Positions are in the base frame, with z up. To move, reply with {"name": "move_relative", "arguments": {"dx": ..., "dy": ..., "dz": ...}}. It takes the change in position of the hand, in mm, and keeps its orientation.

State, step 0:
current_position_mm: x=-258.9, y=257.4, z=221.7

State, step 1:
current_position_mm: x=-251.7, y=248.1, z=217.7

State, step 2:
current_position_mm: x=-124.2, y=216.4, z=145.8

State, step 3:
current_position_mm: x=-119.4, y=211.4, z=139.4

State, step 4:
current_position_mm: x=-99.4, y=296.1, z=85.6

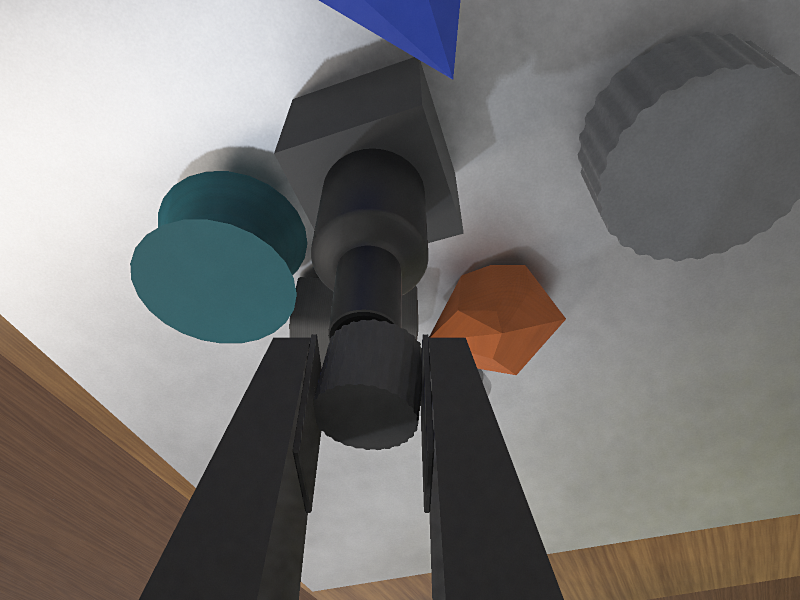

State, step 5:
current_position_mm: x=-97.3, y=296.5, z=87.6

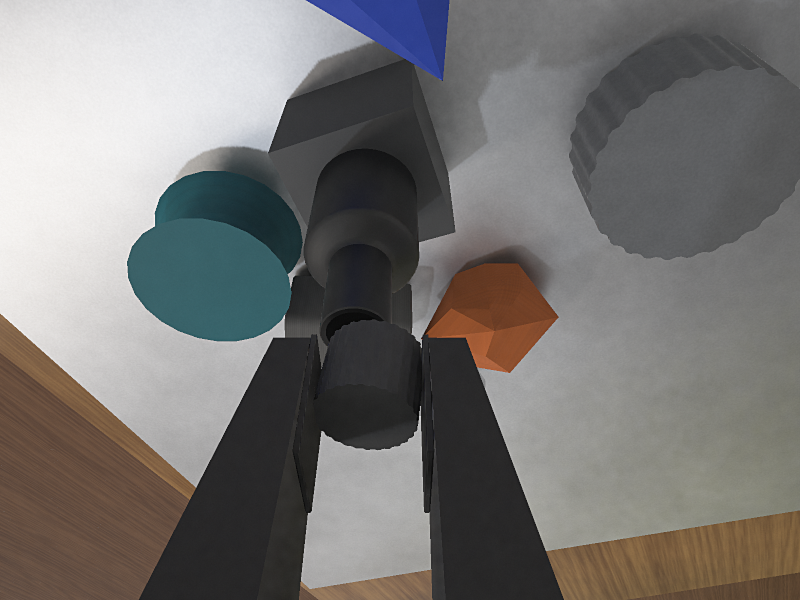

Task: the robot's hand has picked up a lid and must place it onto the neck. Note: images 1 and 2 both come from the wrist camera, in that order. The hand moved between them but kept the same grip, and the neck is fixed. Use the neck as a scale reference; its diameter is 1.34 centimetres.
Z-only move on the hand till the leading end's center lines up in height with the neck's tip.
{"name": "move_relative", "arguments": {"dx": 0.0, "dy": 0.0, "dz": -4.3}}
